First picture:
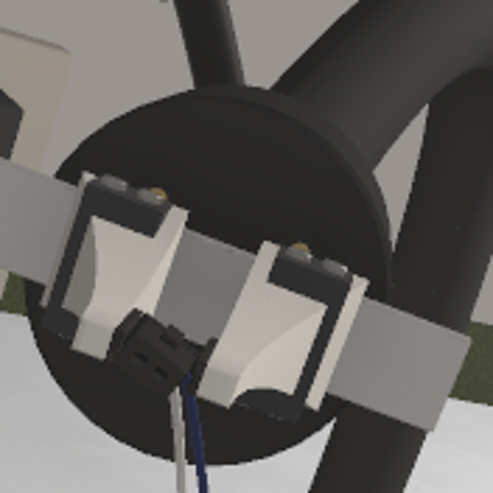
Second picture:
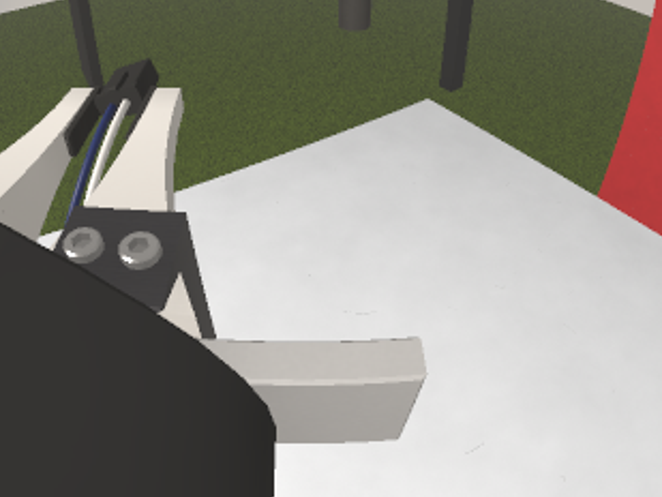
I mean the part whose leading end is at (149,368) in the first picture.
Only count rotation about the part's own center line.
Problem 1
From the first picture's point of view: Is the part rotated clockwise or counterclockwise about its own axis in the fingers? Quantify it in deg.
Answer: 18° clockwise

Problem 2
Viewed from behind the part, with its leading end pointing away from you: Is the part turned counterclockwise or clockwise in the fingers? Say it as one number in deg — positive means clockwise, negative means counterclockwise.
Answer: -18

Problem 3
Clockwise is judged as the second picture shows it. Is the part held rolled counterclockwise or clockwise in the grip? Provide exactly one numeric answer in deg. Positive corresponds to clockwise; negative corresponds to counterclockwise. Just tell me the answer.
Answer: -18

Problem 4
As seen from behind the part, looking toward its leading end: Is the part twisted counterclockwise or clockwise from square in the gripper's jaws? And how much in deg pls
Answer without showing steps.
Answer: 18° counterclockwise
